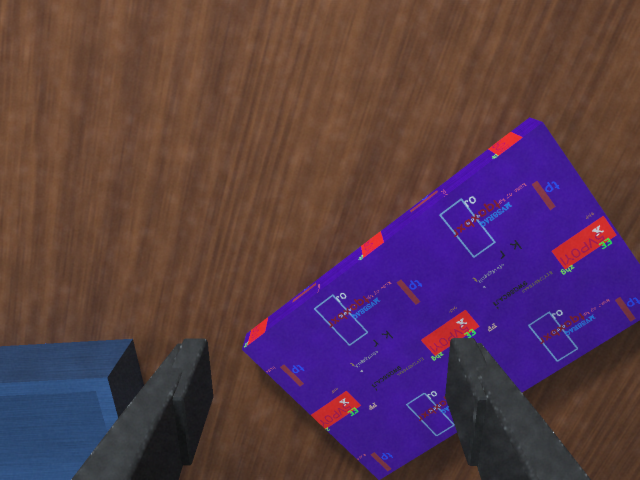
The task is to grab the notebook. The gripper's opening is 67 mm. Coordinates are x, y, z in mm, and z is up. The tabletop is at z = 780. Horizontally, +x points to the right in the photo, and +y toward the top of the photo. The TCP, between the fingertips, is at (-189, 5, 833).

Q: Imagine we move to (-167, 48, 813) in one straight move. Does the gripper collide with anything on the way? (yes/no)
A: no

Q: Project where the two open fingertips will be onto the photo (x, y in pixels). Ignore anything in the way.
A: (289, 205) and (522, 203)

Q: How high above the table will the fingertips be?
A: 33 mm
